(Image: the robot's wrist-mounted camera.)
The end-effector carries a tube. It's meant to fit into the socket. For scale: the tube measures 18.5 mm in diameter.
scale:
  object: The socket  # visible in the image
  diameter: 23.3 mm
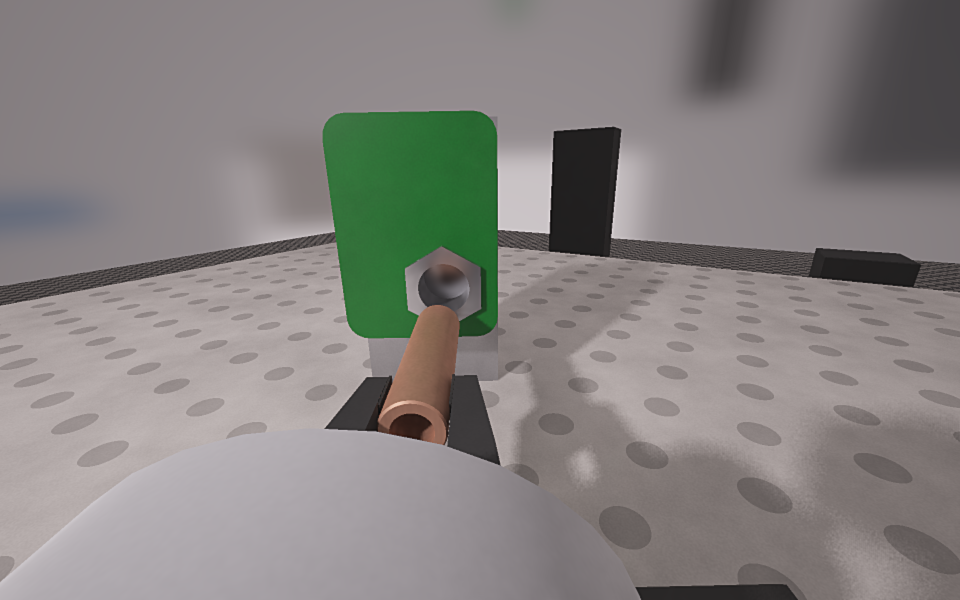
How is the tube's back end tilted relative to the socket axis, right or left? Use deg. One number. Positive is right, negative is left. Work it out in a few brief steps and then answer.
Leading end at [438, 325]
50 mm back along its center line: [423, 386]
If it were straight, that would be at [423, 386]
The difference has a component of 0.0 px right
At about 3.24 px/mm, that's 0.0 / 3.24 = 0.0 mm
Its back end leans asin(0.0 / 50) = 0° that way
So: 0
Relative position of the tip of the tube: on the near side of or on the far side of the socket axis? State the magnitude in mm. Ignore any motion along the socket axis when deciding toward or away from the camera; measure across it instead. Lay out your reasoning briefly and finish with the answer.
Leading end at [438, 325], socket at [443, 289]
Gap along the axis ≈ 12.1 mm
Pushed straight in, it lands at [440, 315]
Its miss has a component of 25.9 px to the far side
Scale that way ≈ 2.06 px/mm
Offset = 25.9 / 2.06 = 12.6 mm
So: 12.6 mm to the far side
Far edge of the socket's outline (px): [437, 312]
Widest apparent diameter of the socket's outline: 52 px
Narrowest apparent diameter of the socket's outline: 49 px
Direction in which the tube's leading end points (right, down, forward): [-0.01, -0.32, 0.95]
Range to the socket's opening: 17.4 cm
